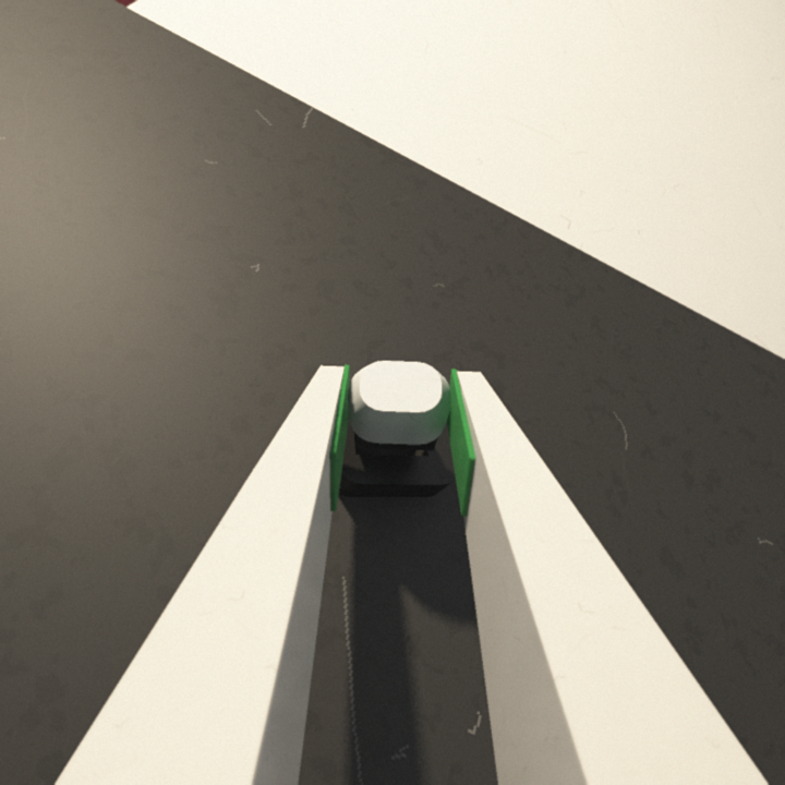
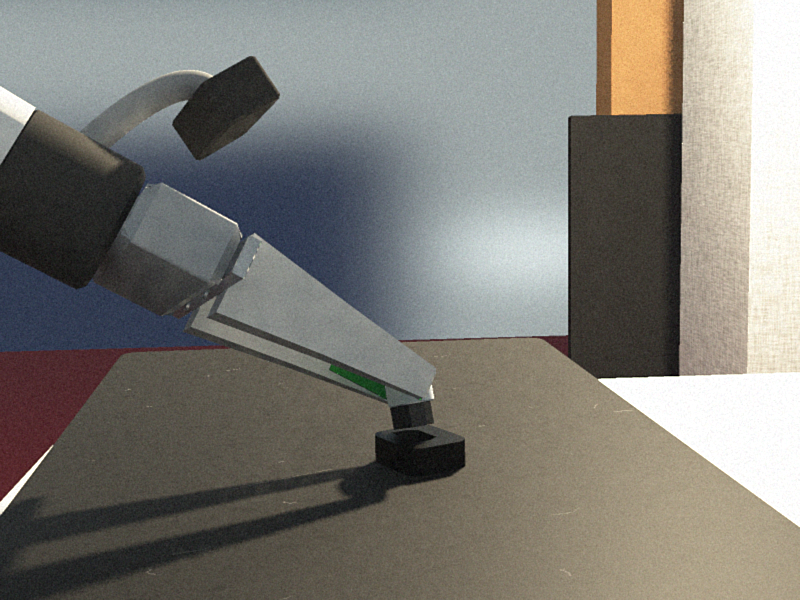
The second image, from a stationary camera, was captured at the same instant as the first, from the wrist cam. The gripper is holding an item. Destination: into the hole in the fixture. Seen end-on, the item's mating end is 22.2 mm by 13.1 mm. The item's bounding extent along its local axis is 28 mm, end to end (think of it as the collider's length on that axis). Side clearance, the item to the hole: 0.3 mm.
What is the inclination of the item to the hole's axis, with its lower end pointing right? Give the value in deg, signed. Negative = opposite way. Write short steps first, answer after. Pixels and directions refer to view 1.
Lower end at (395, 428)
20 mm back along its center line: (399, 399)
If it were straight, that would be at (419, 398)
The difference has a component of 19.7 px left
At about 3.63 px/mm, that's 19.7 / 3.63 = 5.4 mm
Its tail end leans asin(5.4 / 20) = 16° that way, so its lower end points right
Answer: 16
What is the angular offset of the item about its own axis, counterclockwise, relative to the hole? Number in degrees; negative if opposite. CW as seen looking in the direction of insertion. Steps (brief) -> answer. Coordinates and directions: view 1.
Across its lower end, its midline runs from (358, 427) to (433, 430)
Matched to the hole, that would run from (358, 431) to (433, 425)
So it's rolled about 7° clockwise
Answer: -7
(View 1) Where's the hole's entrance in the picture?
(390, 433)
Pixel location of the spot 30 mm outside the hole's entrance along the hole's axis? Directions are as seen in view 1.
(426, 388)
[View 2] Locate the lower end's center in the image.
(415, 426)
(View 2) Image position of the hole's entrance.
(415, 435)
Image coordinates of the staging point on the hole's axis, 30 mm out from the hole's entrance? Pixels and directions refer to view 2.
(414, 373)
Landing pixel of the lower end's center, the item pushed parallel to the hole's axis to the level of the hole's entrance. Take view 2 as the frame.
(415, 435)
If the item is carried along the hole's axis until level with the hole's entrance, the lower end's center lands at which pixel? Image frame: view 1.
(391, 434)
